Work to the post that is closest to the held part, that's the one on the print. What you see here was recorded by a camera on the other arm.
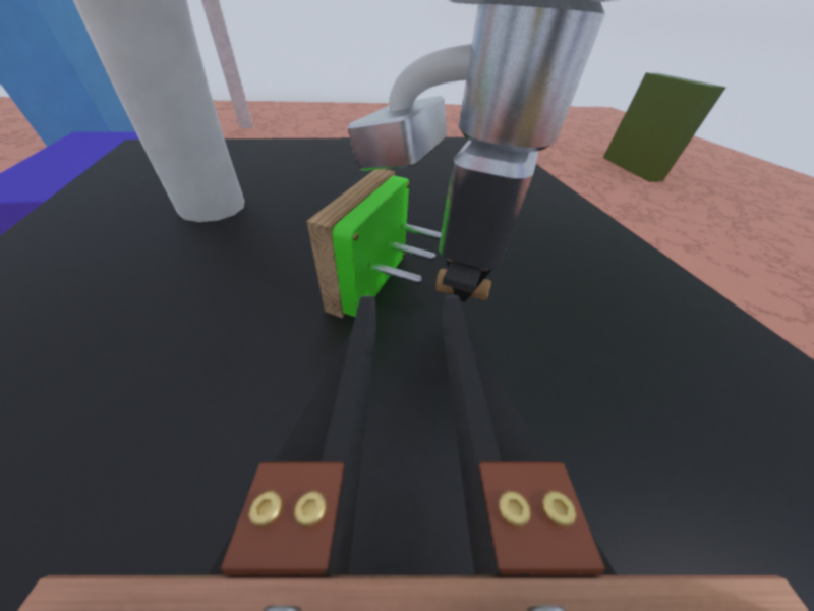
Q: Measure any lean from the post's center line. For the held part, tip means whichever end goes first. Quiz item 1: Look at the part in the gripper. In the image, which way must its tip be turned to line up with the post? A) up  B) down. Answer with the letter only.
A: A

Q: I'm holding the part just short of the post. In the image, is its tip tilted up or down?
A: Down

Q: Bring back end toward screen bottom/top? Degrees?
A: Toward screen bottom, 4.0°

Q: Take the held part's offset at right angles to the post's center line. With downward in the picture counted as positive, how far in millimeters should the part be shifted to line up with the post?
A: +4.8 mm

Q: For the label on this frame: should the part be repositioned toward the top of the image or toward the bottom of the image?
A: Bottom

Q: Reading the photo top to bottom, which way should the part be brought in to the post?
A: Toward the bottom
